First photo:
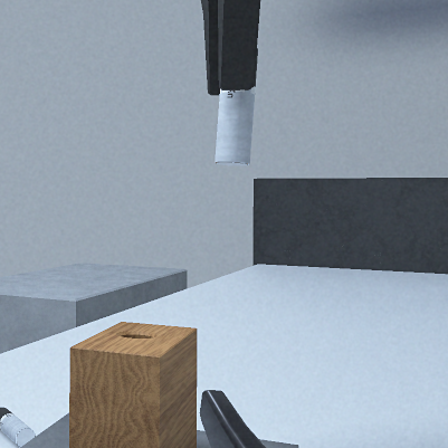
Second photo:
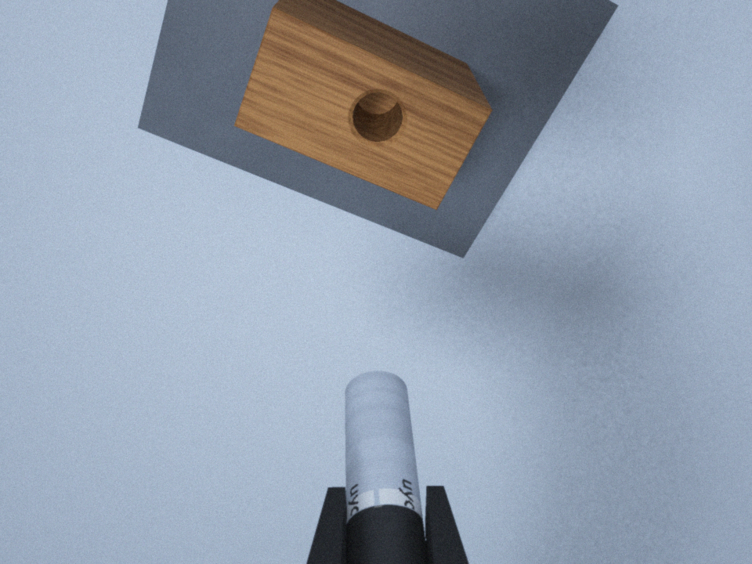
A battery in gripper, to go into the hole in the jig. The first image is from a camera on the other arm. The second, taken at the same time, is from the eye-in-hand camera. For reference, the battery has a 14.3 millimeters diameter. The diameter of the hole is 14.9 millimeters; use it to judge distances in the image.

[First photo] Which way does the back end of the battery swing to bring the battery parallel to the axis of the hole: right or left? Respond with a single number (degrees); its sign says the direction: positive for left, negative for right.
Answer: 4
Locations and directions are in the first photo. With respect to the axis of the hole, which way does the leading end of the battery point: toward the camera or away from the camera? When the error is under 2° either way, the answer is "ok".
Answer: toward
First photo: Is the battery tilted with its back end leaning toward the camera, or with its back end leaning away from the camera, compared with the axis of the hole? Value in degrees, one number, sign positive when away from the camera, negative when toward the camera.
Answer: 4
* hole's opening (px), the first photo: (136, 334)
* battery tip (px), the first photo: (232, 164)
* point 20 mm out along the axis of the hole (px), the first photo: (137, 288)
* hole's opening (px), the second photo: (377, 119)
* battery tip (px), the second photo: (376, 391)
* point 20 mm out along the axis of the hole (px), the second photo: (377, 142)
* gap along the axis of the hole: 73.5 mm
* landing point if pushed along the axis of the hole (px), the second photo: (375, 237)
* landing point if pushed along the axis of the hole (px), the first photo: (230, 336)
